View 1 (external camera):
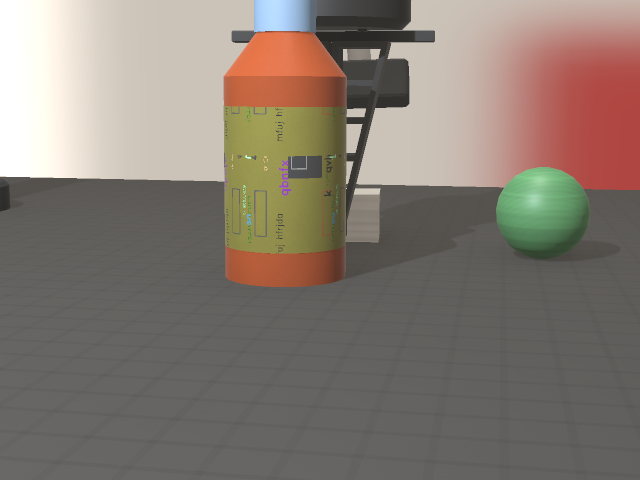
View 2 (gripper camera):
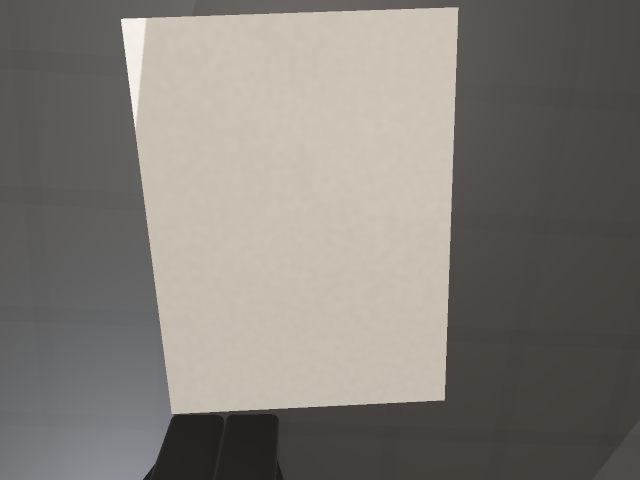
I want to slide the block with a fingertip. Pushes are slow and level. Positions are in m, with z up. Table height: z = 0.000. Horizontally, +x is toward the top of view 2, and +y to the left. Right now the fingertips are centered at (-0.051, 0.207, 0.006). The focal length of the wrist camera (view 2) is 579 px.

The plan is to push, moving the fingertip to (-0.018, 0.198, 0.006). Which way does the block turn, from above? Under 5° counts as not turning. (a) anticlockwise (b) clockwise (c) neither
c
